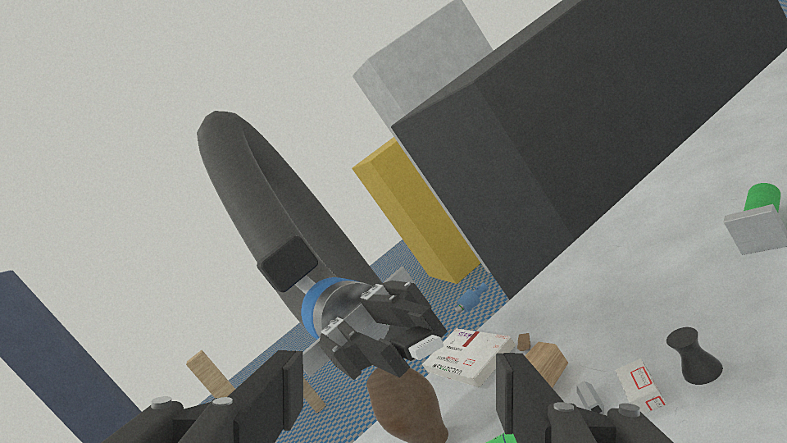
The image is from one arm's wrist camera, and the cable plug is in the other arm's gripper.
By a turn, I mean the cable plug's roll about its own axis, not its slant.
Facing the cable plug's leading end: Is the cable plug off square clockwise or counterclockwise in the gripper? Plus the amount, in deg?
14° clockwise
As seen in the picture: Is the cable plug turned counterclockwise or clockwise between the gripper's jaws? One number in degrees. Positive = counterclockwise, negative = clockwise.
-14
